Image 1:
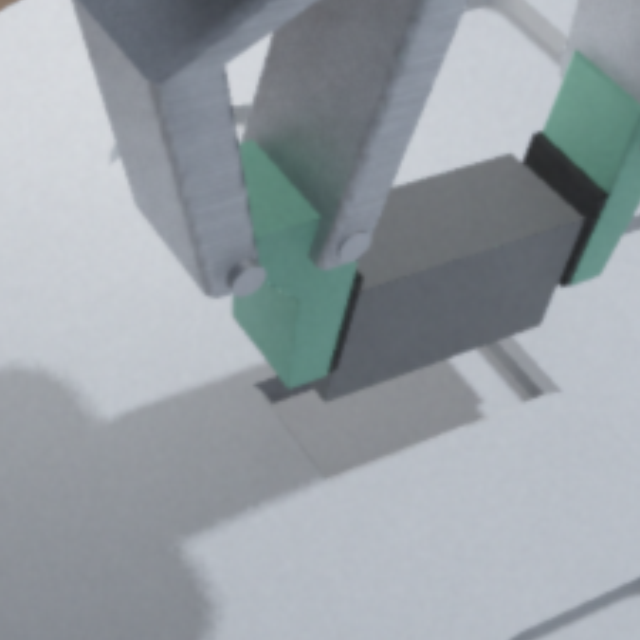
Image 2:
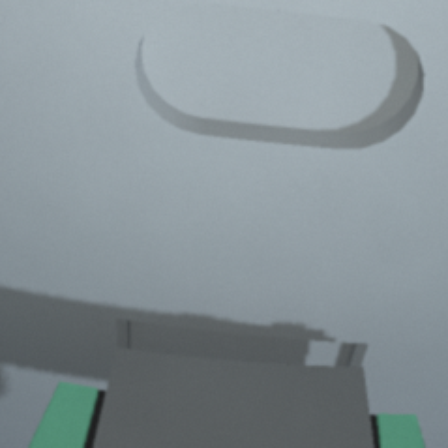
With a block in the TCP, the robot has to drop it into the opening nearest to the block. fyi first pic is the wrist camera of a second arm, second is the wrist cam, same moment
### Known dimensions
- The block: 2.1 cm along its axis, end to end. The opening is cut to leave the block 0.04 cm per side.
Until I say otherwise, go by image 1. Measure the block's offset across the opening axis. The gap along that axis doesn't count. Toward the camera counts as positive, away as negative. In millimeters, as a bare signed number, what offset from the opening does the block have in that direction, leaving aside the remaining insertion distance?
-3.3

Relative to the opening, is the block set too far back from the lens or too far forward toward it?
Too far back from the lens, 3.3 mm.

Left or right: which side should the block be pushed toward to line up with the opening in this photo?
right

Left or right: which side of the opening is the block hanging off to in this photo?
left

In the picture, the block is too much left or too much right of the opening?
Too much left

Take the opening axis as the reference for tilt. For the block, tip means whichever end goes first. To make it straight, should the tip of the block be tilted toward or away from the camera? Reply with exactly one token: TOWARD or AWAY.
AWAY

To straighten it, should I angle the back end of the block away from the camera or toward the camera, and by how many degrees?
Toward the camera, 2 degrees

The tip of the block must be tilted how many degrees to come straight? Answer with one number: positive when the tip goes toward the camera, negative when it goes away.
-2°
